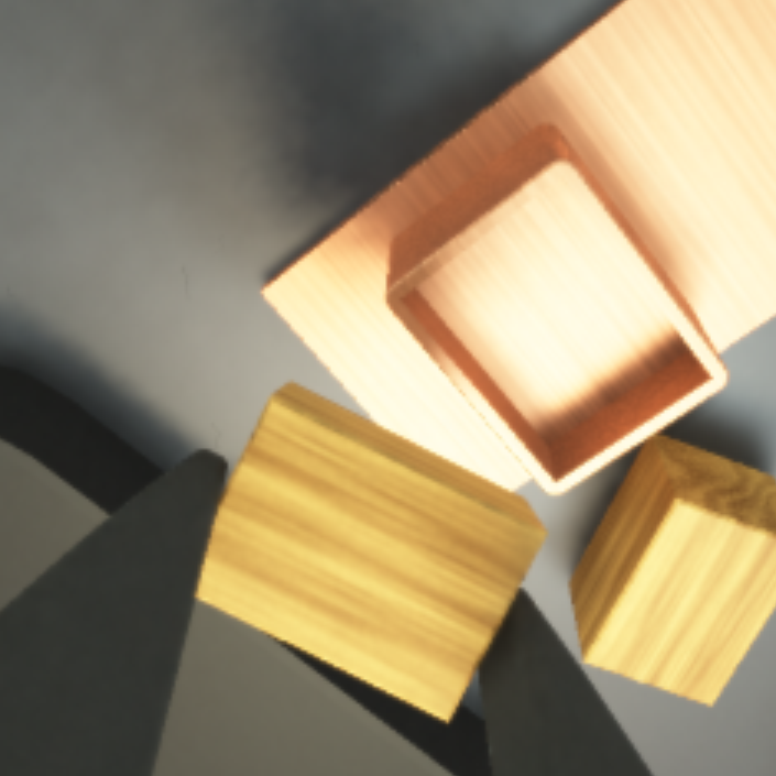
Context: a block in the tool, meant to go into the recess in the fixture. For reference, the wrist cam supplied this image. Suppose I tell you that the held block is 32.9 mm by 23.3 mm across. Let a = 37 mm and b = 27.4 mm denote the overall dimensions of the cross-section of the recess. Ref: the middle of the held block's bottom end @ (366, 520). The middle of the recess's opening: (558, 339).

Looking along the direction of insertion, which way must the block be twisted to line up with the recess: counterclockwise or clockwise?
clockwise
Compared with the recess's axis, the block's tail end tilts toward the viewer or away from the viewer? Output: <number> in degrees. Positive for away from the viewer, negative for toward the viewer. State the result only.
-20
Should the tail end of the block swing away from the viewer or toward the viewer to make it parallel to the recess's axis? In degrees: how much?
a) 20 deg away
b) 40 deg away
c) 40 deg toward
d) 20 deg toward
a
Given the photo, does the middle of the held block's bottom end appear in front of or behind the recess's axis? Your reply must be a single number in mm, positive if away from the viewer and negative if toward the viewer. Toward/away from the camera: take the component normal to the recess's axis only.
11.3
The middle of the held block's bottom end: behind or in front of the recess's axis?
Behind
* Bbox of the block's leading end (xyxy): [215, 385, 519, 653]
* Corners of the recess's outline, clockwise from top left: (400, 299), (561, 176), (714, 378), (555, 483)
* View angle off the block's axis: 10 deg
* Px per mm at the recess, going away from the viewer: 6.6
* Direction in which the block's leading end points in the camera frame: [0.04, -0.12, 0.99]
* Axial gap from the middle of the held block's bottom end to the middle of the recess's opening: 28.2 mm
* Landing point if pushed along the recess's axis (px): (374, 425)
